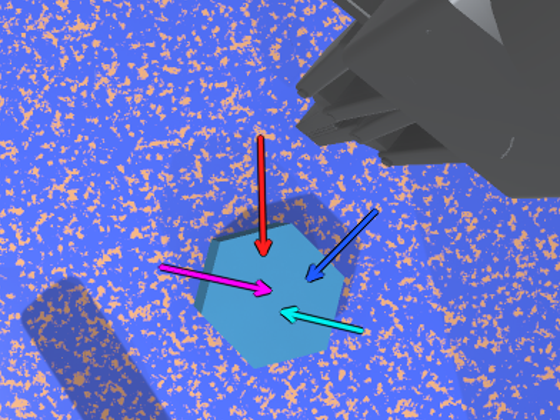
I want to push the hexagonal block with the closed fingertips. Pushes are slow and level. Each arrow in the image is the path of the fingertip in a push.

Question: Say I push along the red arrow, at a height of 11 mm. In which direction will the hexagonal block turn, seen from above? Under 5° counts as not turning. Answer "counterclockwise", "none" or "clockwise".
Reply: none
